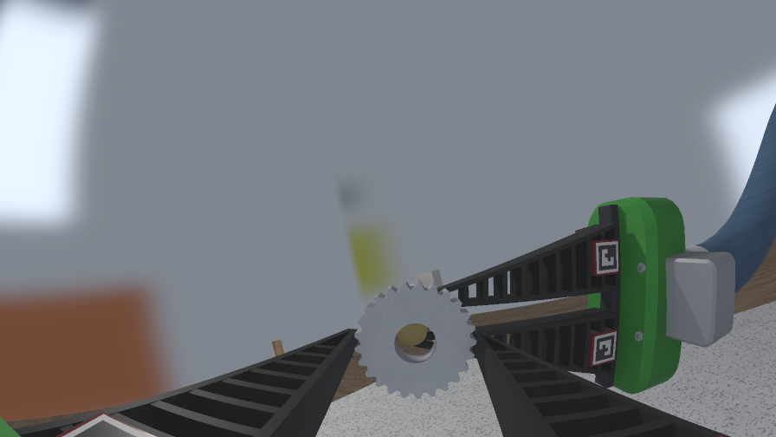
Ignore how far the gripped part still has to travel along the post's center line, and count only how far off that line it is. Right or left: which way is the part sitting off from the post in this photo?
right

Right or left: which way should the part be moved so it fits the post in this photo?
left

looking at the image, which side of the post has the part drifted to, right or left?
right

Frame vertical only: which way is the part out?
Toward the bottom

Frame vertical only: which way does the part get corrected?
Toward the top
